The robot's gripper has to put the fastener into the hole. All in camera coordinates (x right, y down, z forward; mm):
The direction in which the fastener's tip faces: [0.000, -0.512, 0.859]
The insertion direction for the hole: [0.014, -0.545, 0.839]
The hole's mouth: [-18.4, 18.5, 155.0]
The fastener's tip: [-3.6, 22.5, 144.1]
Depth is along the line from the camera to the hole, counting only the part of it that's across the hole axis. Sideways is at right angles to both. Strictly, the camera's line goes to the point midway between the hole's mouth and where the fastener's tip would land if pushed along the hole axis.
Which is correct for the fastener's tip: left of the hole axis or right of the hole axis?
right
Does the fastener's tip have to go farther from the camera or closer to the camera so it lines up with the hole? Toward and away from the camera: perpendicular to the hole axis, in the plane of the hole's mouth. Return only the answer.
farther
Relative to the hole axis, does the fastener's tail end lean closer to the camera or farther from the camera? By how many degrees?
closer, 2.3°
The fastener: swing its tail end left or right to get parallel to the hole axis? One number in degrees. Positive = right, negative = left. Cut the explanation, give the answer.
-0.5
